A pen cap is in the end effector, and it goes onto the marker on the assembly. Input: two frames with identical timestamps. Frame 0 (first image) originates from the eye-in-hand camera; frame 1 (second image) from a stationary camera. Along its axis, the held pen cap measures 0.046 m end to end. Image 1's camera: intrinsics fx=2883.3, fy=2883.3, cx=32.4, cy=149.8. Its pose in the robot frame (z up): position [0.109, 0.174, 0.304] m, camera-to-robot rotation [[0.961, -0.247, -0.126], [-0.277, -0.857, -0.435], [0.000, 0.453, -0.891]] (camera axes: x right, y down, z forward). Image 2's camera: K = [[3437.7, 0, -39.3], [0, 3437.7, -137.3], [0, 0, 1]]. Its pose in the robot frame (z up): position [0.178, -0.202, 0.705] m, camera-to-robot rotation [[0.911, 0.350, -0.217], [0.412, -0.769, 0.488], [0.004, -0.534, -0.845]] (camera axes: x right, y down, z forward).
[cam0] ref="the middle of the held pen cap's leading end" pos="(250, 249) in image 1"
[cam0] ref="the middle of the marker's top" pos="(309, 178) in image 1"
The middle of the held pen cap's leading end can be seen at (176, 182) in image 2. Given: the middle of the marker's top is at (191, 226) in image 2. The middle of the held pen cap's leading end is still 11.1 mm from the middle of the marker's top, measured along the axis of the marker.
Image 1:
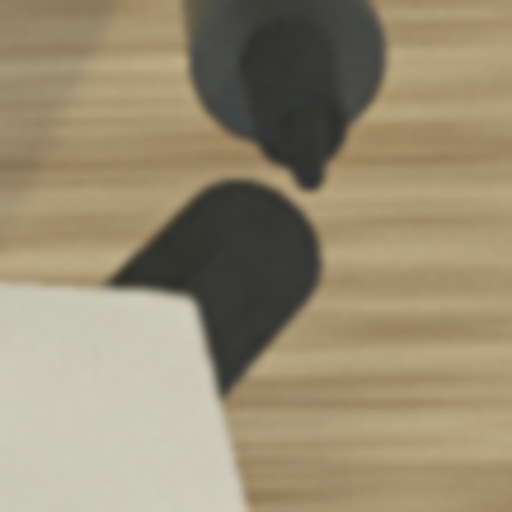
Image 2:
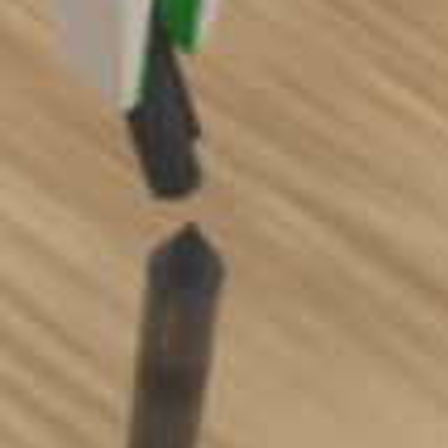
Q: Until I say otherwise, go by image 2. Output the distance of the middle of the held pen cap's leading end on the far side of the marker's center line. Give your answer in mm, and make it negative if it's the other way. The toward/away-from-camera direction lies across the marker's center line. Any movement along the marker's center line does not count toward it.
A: 3.0

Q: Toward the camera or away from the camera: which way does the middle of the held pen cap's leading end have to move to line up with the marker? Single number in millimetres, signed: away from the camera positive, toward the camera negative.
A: -3.0

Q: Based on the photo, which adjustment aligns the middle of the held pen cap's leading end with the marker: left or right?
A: Right

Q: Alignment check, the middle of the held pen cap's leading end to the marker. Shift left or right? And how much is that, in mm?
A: Right, 3.9 mm

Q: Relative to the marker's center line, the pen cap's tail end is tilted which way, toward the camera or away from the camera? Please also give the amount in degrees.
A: Away, 17°

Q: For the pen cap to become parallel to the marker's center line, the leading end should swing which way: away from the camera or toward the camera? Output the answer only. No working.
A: Away
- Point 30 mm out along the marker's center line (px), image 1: (351, 404)
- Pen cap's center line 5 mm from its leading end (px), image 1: (223, 278)
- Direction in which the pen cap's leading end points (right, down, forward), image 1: [0.43, -0.35, 0.83]
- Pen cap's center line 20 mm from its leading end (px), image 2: (149, 105)
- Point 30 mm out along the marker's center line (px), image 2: (201, 152)
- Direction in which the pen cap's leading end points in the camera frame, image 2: [0.28, 0.76, 0.59]
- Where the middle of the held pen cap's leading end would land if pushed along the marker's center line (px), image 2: (172, 209)
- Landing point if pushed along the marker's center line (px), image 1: (240, 172)
